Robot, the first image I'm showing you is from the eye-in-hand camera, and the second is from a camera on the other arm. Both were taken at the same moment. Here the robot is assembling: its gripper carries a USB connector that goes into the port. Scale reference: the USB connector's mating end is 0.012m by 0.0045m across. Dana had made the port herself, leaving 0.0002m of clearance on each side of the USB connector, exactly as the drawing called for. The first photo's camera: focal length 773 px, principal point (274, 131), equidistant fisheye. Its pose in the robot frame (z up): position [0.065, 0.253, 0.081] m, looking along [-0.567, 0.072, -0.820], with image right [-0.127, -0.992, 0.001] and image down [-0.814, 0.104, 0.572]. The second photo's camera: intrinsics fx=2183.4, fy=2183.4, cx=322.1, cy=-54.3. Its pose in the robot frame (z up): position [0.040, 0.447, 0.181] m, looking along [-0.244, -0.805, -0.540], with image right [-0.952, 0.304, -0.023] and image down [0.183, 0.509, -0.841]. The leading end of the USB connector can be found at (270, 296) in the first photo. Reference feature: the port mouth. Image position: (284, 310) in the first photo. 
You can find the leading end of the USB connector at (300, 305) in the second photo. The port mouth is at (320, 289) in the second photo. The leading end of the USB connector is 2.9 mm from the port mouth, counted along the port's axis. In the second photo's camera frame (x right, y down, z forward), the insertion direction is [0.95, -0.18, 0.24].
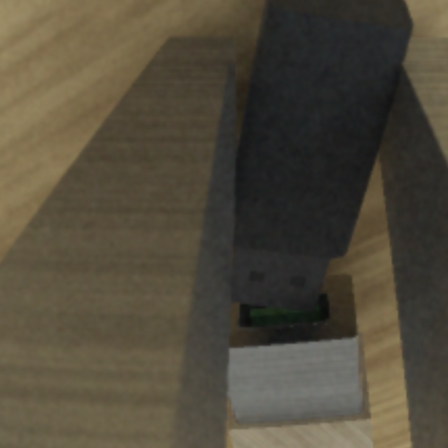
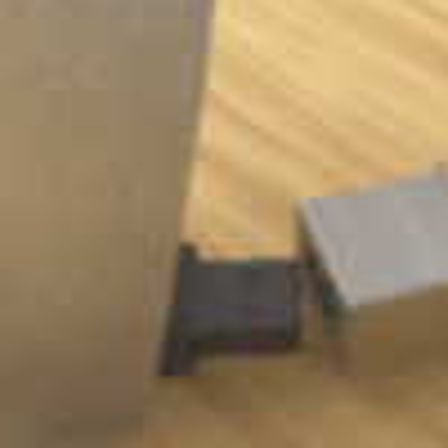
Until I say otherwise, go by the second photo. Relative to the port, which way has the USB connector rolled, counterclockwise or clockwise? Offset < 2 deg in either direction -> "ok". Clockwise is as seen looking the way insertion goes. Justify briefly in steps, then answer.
Across its leading end, its midline runs from (300, 290) to (301, 319)
Matched to the port, that would run from (300, 290) to (301, 319)
So it's rolled about 0°
Final answer: ok
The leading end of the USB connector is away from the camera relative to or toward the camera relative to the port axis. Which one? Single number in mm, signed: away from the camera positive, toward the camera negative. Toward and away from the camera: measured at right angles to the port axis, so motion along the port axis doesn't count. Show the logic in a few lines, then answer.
The second photo: leading end at (300, 305), port at (320, 289)
The first photo: leading end at (270, 296), port at (284, 310)
Let g be the gap along the axis, d the offset away from the second photo's camera, and s the offset downward in the second photo
s ≈ 1.2 mm
In the second photo it looks 2.6 mm out along the axis: 0.98 g + 0.21 d = 2.6
In the first photo it looks -1.5 mm across the axis (right is positive): 0.81 d - 0.59 s = -1.5
Solving: g = 2.9 mm, d = -1.0 mm
Final answer: -1.0
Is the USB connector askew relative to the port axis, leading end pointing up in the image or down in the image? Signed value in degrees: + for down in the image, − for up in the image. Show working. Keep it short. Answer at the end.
Leading end at (300, 305)
10 mm back along its center line: (214, 307)
If it were straight, that would be at (217, 324)
The difference has a component of 16.8 px up in the image
At about 8.8 px/mm, that's 16.8 / 8.8 = 1.9 mm
Its rear end leans asin(1.9 / 10) = 11° that way, so its leading end points down in the image
Final answer: 11
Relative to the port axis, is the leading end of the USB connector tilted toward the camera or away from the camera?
toward
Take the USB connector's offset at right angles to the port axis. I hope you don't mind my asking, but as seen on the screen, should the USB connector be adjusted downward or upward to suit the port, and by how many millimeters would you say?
Upward, 1.2 mm
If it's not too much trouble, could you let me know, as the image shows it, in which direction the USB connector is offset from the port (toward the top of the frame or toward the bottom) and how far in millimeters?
Toward the bottom of the frame, 1.2 mm
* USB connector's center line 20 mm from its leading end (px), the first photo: (297, 181)
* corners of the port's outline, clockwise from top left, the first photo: (239, 301), (328, 293), (330, 320), (238, 327)
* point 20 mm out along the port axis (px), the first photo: (264, 200)
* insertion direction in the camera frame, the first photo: [0.13, 0.81, 0.57]
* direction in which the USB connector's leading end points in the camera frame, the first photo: [-0.17, 0.81, 0.56]
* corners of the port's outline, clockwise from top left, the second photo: (304, 240), (336, 307), (337, 339), (305, 271)
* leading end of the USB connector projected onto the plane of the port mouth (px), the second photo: (324, 299)
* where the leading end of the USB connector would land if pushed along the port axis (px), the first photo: (272, 310)
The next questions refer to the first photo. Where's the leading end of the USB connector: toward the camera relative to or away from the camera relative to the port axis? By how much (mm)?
away, 0.5 mm
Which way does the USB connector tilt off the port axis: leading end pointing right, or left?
left
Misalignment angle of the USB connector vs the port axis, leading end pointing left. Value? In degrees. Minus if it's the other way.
17
